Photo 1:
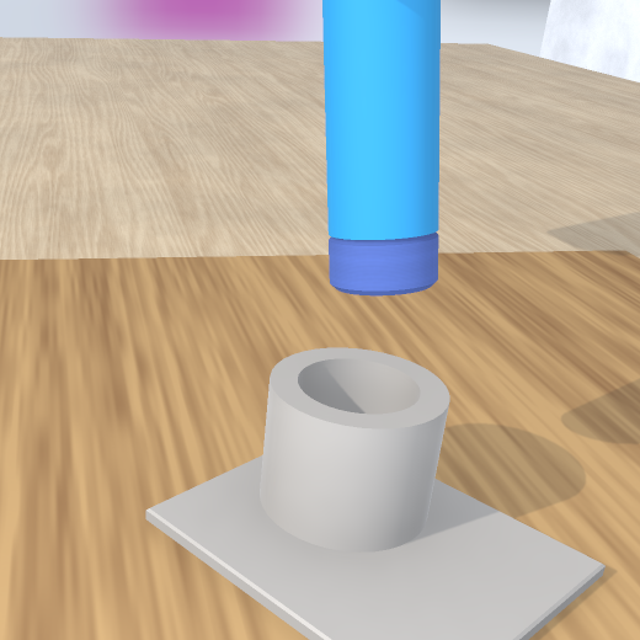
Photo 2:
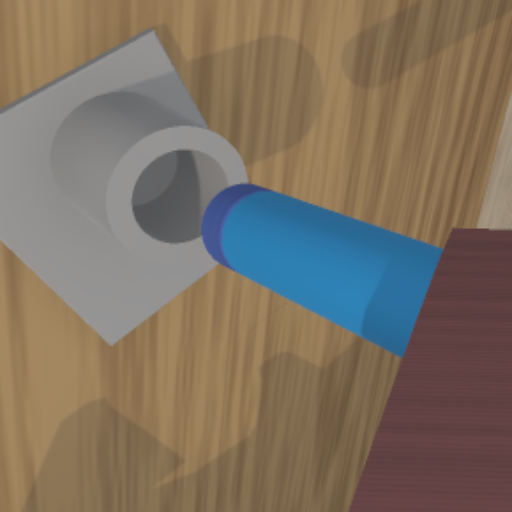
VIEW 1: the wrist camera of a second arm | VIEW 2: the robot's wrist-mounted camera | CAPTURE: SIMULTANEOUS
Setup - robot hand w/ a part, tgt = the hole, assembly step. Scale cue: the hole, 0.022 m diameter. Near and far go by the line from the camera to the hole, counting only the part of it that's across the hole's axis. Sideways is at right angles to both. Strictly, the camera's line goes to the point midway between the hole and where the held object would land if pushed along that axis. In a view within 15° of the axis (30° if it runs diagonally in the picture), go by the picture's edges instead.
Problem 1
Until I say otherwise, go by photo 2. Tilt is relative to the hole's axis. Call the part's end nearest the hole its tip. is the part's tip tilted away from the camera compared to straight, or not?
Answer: yes
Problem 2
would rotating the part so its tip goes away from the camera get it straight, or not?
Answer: no
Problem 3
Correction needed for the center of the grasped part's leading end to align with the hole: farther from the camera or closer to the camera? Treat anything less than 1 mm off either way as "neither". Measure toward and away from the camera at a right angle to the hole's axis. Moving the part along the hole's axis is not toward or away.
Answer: closer
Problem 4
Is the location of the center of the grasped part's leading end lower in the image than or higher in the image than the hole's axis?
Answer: higher
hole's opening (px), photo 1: [358, 384]
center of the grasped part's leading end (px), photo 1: [383, 285]
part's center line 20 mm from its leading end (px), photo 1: [382, 168]
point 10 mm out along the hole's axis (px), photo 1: [365, 334]
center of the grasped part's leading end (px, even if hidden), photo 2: [242, 226]
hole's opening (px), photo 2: [183, 197]
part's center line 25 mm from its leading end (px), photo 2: [310, 255]
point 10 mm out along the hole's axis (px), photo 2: [208, 214]
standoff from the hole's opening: 19 mm
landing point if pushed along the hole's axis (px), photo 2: [193, 193]
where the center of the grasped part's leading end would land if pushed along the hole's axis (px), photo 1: [369, 382]
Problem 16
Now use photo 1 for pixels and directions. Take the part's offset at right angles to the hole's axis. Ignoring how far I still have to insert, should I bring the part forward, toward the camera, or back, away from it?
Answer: I should bring it forward.
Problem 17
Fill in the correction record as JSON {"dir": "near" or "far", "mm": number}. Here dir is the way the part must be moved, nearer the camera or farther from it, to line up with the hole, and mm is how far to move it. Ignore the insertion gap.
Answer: {"dir": "near", "mm": 2}
